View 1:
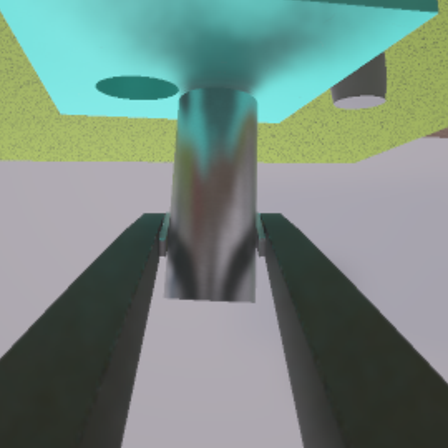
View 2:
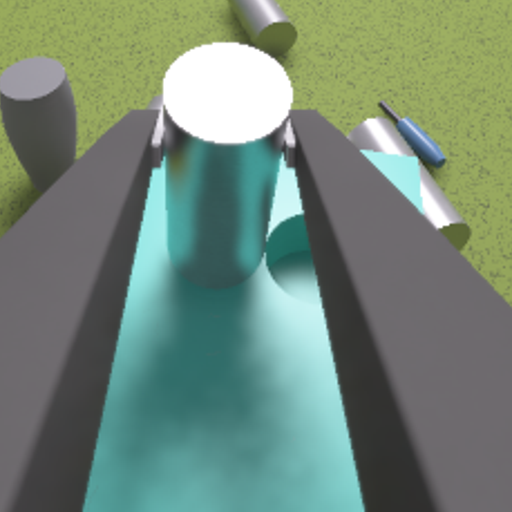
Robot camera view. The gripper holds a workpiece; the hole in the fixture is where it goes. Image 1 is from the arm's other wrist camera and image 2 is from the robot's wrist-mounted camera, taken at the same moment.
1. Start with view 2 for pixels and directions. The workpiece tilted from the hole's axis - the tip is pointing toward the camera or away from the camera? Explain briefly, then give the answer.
If it were straight, the workpiece would be seen about 35° from end-on
It's seen about 28° from end-on
Its rear end leans 35 - 28 = 7° toward the camera, so its tip points away from the camera
Answer: away
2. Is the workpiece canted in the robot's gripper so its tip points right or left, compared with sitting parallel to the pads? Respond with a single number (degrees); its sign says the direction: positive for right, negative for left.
-3
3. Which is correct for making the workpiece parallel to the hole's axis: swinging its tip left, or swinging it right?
right
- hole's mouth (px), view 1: [137, 89]
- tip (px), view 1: [218, 104]
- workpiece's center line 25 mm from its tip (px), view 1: [214, 180]
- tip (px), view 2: [216, 238]
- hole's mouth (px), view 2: [315, 256]
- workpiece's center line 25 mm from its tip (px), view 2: [220, 184]
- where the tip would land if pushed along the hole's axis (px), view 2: [216, 249]
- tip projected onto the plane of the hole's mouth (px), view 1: [218, 90]
